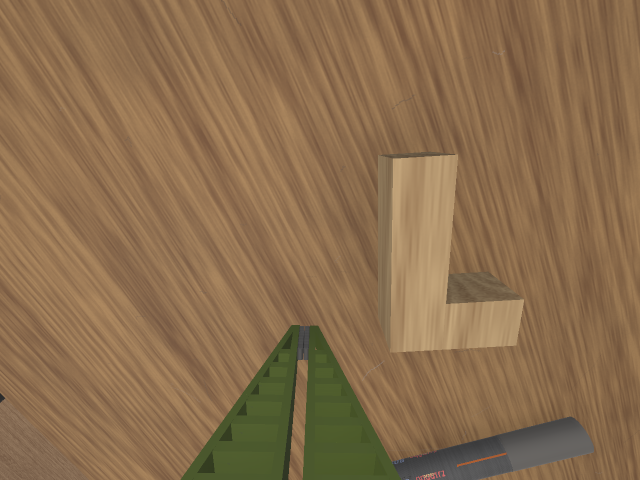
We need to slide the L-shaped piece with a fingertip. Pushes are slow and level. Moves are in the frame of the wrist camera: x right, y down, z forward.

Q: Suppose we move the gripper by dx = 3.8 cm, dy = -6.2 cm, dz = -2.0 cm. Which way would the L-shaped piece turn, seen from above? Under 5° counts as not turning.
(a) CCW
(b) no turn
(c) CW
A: c

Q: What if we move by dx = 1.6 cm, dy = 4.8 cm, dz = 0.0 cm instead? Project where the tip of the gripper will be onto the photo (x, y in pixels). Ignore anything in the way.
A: (342, 444)

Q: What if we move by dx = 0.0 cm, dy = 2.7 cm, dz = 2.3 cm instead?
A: (307, 371)
